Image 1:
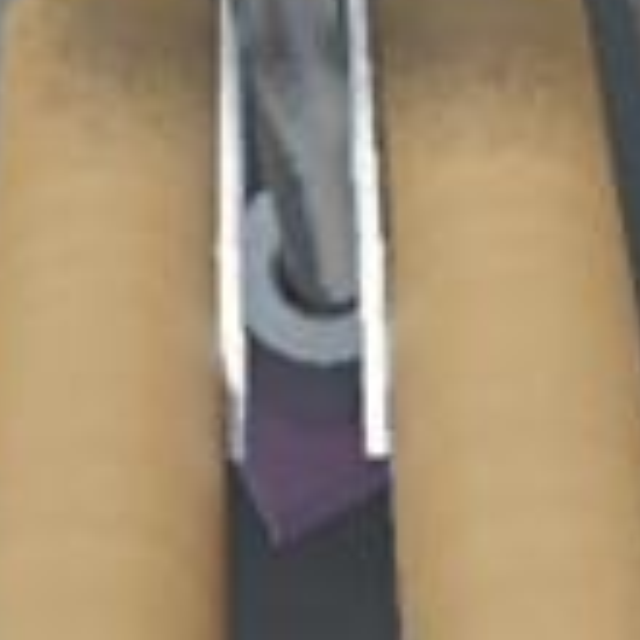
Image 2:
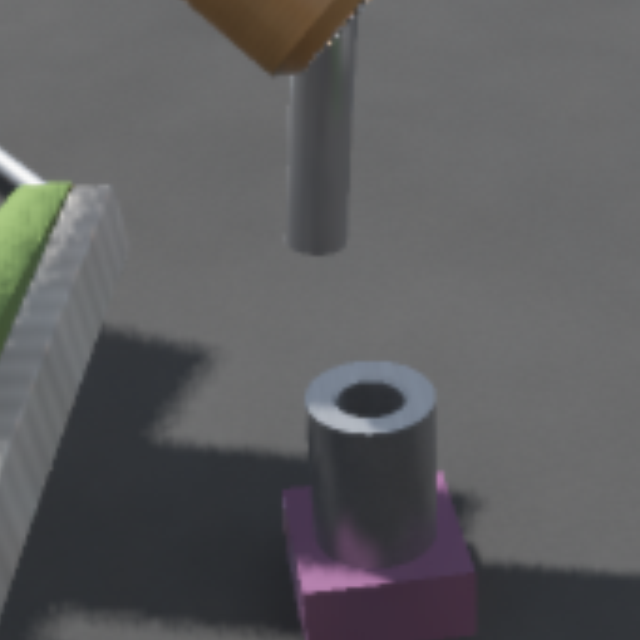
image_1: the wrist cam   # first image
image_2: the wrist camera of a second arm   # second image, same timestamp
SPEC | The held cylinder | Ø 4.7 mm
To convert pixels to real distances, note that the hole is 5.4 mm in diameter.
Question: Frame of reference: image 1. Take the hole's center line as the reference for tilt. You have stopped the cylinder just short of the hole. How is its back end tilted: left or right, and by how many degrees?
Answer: Left, 4°
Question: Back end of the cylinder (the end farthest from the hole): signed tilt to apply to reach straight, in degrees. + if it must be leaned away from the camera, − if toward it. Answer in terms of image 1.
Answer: -2°
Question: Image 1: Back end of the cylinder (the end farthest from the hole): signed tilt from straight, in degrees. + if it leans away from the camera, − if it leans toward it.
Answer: 2°
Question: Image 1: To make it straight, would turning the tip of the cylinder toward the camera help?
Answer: No
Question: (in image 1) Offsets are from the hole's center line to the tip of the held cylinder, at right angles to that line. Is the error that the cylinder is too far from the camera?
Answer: No
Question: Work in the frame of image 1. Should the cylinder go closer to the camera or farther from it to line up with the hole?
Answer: Farther
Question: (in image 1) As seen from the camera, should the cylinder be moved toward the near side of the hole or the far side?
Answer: far
